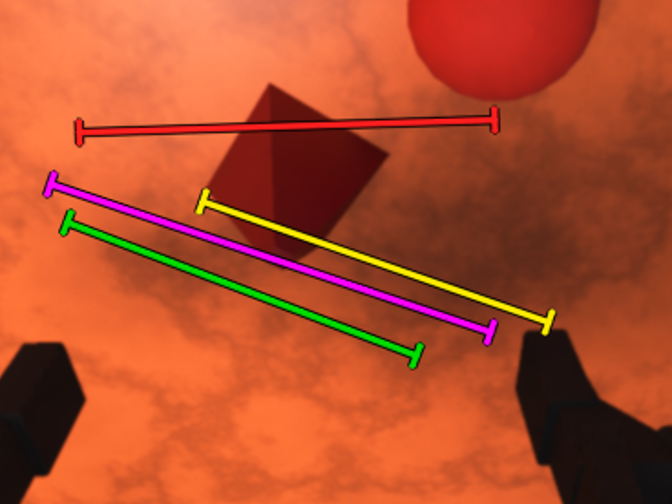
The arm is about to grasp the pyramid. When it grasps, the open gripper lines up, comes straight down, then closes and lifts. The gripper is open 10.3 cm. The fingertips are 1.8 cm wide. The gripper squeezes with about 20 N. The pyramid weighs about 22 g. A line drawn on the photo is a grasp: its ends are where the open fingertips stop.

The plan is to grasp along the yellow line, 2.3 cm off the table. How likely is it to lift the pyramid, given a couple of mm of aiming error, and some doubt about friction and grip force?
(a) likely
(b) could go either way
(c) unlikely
a
